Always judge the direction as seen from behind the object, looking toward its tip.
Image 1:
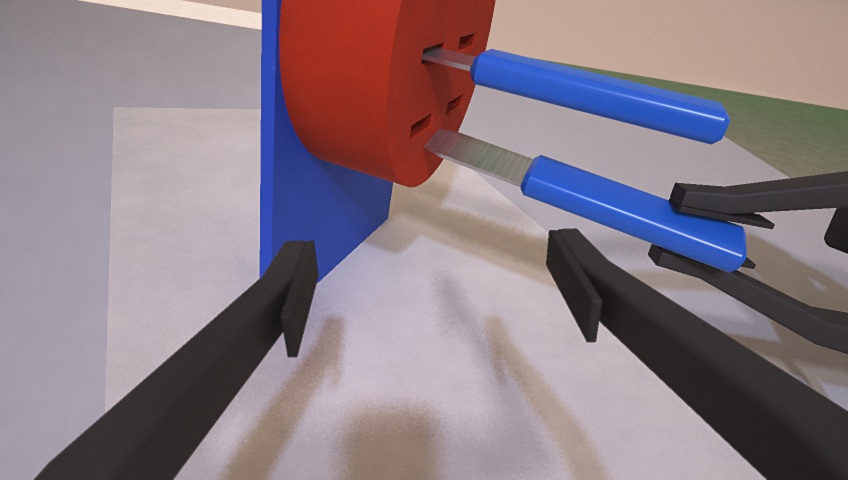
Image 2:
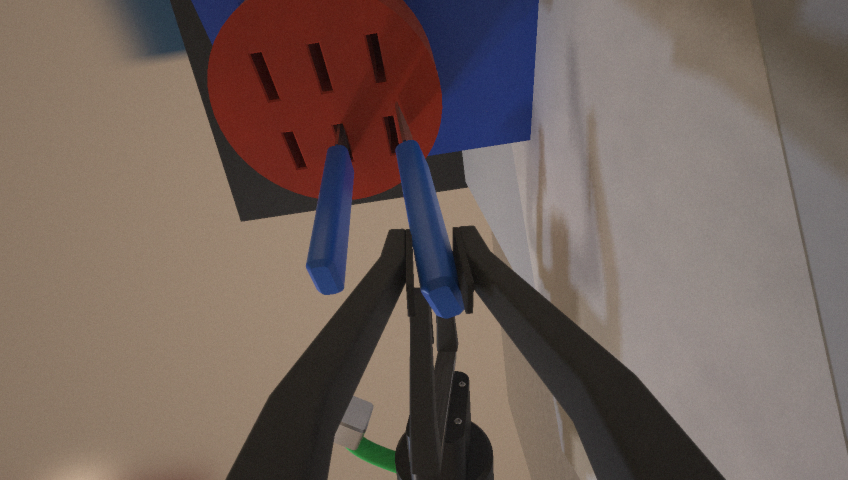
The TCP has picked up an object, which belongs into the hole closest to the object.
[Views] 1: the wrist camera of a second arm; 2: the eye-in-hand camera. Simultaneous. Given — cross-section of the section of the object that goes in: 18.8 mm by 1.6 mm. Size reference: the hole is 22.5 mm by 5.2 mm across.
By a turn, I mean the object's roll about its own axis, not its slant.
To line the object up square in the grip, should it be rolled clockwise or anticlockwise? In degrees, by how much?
Clockwise, 20.0 deg
